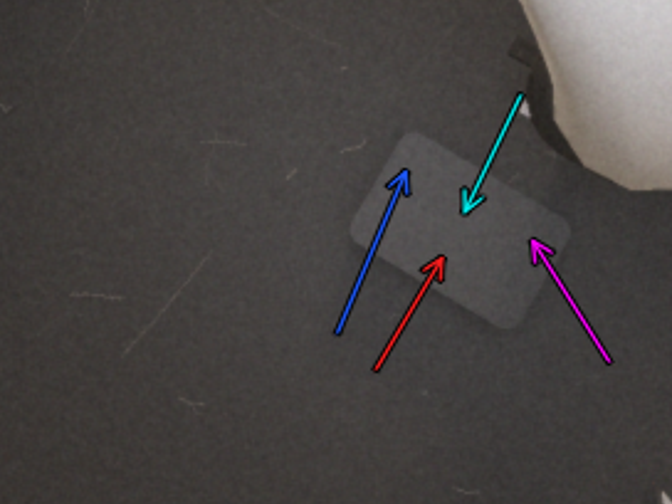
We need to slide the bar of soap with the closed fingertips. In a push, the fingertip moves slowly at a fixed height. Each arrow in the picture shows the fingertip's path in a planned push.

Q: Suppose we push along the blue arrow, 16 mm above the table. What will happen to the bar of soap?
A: It slides, and turns clockwise by about 40° (seen from above).
